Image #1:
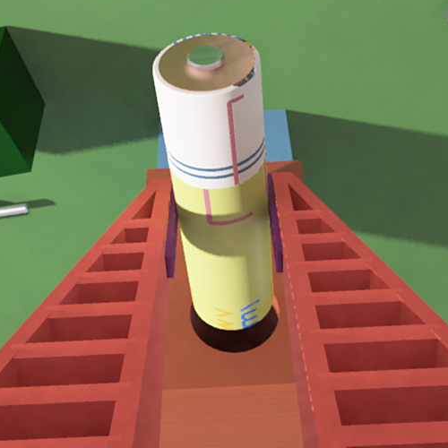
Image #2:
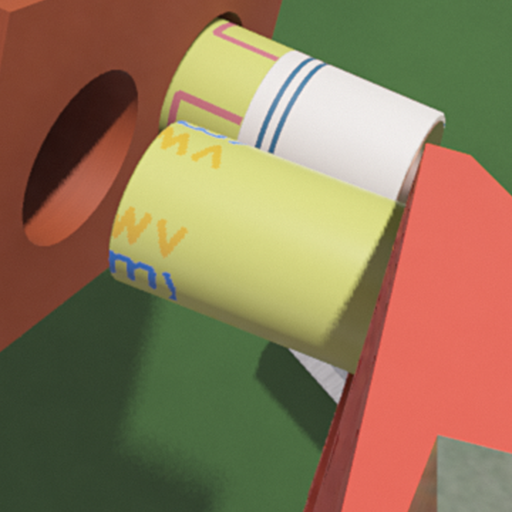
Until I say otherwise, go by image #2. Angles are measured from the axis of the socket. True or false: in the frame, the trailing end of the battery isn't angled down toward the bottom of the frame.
True
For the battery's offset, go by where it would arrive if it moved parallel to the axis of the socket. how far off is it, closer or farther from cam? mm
closer, 2 mm
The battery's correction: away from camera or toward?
Away from the camera.
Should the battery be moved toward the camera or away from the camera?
away from the camera
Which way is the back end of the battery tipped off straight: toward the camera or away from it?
The back end is tipped away from the camera.
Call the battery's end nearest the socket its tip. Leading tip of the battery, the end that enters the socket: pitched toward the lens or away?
Toward the lens
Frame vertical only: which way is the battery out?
Toward the bottom
